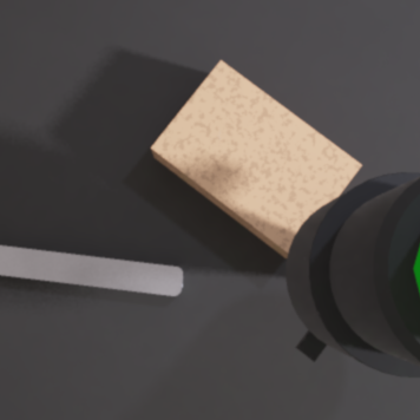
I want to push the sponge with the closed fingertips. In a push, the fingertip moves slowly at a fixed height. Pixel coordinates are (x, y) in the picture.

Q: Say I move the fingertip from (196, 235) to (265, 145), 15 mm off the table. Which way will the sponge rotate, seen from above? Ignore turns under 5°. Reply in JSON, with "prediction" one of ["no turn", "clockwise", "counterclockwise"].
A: {"prediction": "no turn"}
